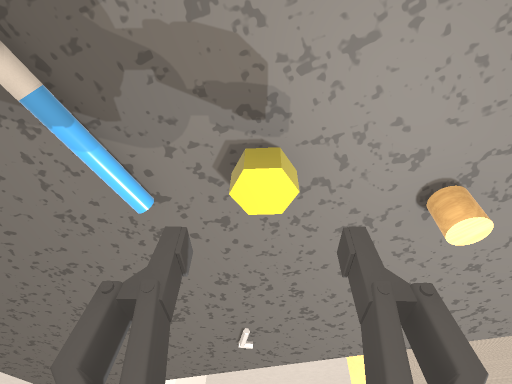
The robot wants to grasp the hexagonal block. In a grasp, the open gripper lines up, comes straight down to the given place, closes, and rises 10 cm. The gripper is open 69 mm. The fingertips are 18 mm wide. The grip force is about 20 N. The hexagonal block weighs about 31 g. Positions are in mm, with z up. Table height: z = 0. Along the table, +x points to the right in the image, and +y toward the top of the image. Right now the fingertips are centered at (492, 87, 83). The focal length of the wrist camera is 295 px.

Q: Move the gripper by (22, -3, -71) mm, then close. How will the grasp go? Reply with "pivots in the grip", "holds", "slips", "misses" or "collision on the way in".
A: collision on the way in

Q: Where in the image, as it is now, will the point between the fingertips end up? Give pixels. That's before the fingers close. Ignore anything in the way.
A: (298, 158)

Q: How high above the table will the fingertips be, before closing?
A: 12 mm

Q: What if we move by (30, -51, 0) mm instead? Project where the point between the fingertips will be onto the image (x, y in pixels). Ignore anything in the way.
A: (315, 297)

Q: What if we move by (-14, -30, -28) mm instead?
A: (241, 234)

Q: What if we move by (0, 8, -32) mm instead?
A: (264, 181)

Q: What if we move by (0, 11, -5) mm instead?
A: (264, 214)
